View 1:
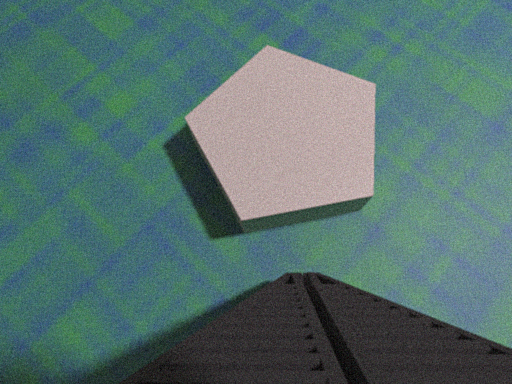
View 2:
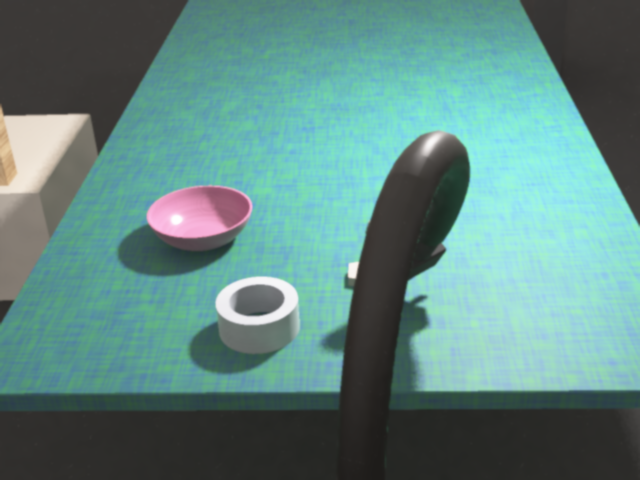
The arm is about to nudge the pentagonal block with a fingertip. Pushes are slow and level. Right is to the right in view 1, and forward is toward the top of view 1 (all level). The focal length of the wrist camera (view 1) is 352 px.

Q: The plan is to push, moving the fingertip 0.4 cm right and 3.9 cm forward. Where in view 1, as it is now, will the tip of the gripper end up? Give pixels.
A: [310, 165]

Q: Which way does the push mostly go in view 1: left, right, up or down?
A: up

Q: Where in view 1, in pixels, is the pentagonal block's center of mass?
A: [286, 139]

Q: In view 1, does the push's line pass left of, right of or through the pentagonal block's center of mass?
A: Right of it

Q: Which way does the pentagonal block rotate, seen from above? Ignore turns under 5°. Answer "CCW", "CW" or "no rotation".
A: CCW
